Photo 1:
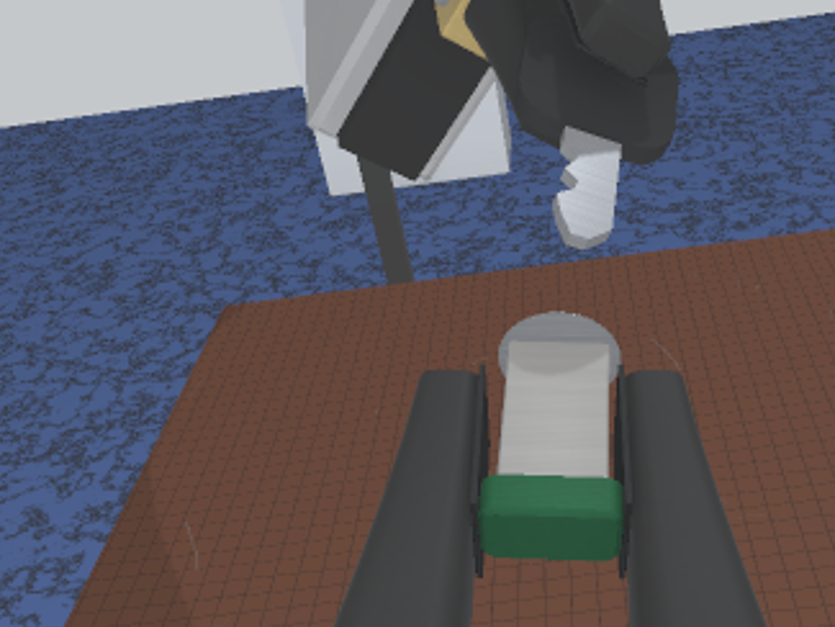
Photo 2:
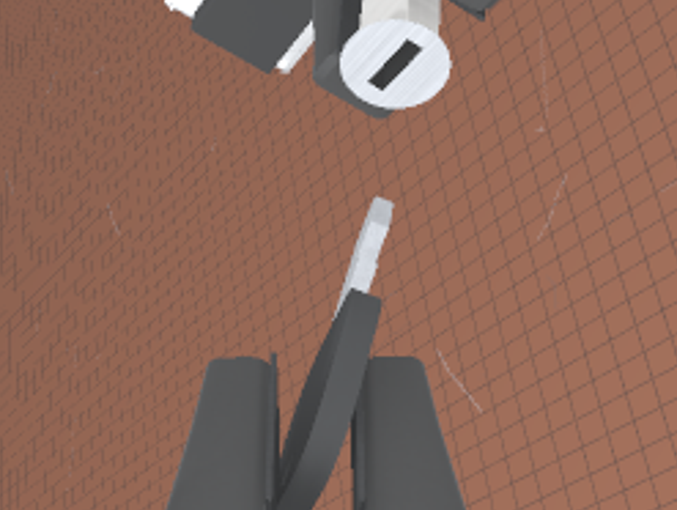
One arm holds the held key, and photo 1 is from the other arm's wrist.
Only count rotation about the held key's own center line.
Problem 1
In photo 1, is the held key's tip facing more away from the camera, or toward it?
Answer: toward
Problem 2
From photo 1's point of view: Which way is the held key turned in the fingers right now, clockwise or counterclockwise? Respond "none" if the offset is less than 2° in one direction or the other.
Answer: counterclockwise
